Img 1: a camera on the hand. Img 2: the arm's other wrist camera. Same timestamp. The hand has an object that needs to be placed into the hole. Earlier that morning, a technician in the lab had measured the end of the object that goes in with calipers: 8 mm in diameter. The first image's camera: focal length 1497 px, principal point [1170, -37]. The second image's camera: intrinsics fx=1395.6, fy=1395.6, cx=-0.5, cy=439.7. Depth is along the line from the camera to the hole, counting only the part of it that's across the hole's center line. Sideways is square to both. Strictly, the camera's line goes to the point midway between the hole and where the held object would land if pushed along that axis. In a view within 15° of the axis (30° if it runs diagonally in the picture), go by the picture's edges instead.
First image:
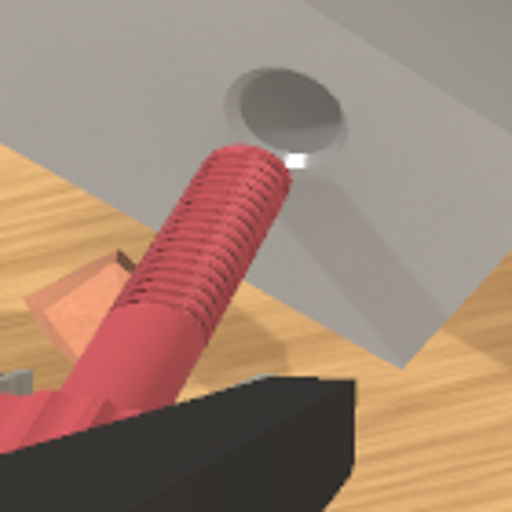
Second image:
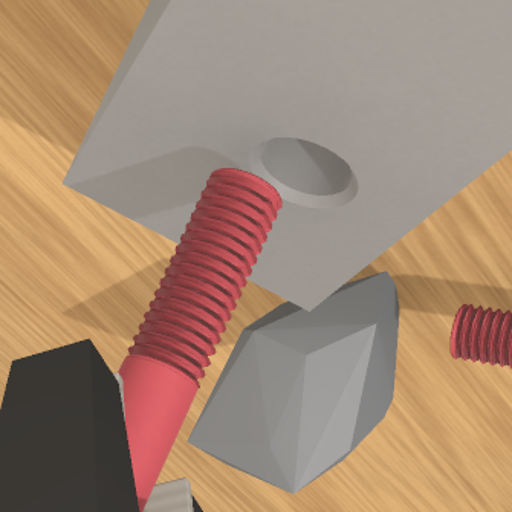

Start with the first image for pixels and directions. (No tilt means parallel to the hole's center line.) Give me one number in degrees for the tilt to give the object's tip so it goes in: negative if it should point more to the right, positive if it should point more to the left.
-8°

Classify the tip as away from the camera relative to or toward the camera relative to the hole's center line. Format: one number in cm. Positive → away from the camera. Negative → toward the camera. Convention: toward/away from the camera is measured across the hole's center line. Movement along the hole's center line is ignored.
+0.45
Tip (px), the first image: [248, 175]
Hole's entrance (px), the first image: [286, 118]
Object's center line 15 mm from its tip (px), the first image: [183, 284]
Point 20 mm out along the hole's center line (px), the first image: [173, 244]
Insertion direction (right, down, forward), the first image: [-0.05, -0.44, 0.90]
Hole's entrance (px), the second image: [302, 174]
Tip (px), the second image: [246, 188]
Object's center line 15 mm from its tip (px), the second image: [186, 318]
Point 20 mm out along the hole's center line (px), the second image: [233, 340]
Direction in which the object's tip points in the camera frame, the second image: [0.43, -0.89, 0.18]
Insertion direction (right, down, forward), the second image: [0.40, -0.86, 0.31]
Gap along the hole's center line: 0.40 cm
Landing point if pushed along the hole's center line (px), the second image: [260, 156]
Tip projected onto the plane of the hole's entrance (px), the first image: [268, 151]
